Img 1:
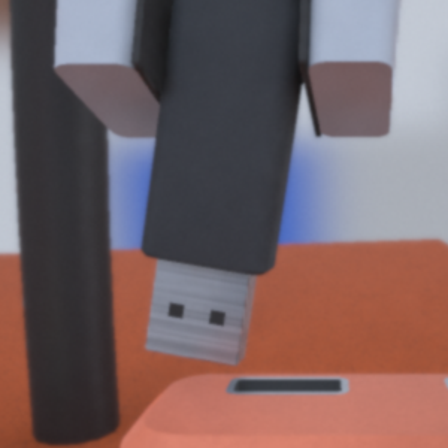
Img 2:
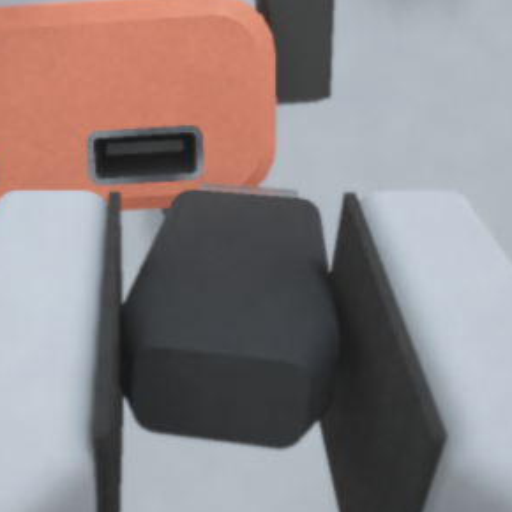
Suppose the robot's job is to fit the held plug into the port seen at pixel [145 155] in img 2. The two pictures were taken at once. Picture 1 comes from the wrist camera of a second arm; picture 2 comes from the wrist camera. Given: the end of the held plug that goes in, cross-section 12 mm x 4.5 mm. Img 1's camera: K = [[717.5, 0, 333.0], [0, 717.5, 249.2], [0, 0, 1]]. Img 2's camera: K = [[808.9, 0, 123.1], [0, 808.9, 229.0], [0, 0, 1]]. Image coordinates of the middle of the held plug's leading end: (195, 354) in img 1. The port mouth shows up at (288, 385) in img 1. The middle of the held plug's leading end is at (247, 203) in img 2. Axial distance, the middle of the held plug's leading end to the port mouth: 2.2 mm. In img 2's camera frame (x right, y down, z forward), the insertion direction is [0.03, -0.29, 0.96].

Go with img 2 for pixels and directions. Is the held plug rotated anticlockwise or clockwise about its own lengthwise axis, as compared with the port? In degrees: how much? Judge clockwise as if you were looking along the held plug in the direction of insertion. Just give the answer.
Clockwise, 6°

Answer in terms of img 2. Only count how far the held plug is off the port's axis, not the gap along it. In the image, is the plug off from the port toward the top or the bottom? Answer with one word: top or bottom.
bottom

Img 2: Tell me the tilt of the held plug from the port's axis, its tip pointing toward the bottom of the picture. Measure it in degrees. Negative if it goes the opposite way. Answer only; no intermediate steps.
-1

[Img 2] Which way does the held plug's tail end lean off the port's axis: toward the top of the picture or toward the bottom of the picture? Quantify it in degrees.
Down, 1°

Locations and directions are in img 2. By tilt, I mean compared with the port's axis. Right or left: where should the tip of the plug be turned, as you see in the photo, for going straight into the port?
left

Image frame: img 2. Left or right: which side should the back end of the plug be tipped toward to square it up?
Right

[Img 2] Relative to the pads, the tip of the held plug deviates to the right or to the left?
Right
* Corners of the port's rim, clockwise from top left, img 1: (238, 379), (341, 379), (341, 392), (232, 392)
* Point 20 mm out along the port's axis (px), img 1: (287, 219)
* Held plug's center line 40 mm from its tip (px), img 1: (240, 39)
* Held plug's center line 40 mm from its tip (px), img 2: (226, 341)
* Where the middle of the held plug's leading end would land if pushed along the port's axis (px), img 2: (245, 198)
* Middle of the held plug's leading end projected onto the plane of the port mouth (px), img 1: (195, 371)

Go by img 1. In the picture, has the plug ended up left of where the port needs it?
Yes

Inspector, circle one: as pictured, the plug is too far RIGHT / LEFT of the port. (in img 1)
Left
